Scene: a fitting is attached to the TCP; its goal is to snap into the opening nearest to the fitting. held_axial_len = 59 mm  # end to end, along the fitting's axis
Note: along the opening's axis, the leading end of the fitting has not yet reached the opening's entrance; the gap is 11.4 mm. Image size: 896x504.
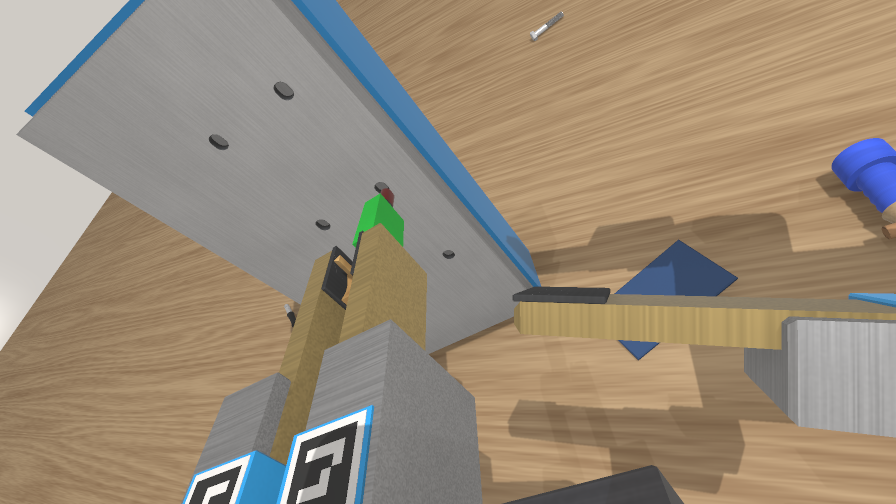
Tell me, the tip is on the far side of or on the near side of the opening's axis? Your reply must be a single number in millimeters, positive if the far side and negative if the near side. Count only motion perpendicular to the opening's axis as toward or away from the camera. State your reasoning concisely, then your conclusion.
Tip at (387, 194), opening at (381, 188)
Gap along the axis ≈ 11.4 mm
Pushed straight in, it lands at (386, 175)
Its miss has a component of 12.5 px to the near side
Scale that way ≈ 2.02 px/mm
Offset = 12.5 / 2.02 = 6.2 mm
So: -6.2

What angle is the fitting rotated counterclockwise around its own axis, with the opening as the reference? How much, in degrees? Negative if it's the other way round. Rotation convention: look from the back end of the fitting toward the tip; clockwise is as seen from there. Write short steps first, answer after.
Across its tip, its midline runs from (382, 188) to (392, 199)
Matched to the opening, that would run from (382, 188) to (392, 199)
So it's rolled about 0°
So: 0

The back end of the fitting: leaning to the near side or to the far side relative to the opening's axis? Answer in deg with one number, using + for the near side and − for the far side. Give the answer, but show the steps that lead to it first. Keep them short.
If it were straight, the fitting would be seen about 40° from end-on
It's seen about 32° from end-on
Its back end leans 40 - 32 = 8° to the near side, so its tip points to the far side
So: 8
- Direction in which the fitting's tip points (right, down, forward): [0.00, -0.64, 0.77]
